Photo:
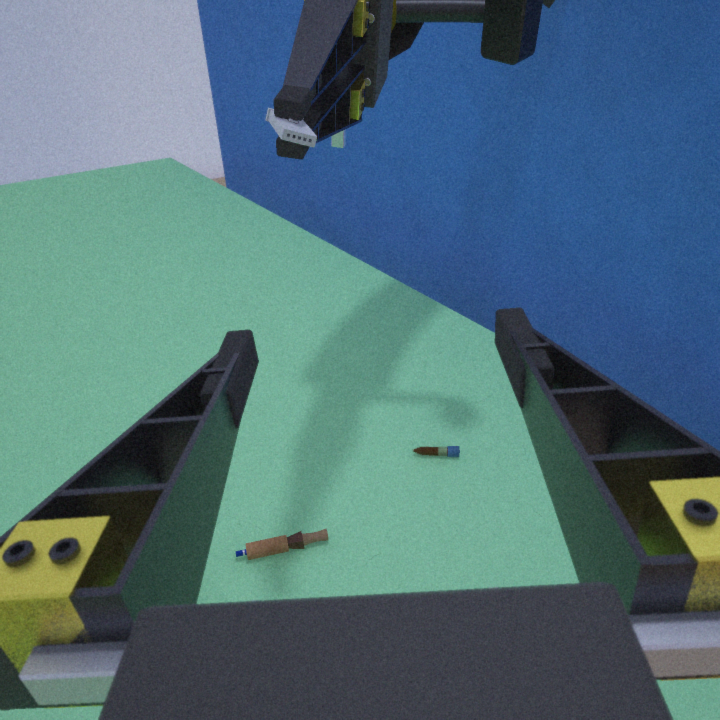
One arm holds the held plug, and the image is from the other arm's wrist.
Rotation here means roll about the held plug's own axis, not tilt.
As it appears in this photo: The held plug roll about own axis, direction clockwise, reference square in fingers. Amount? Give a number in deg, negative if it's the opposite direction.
19
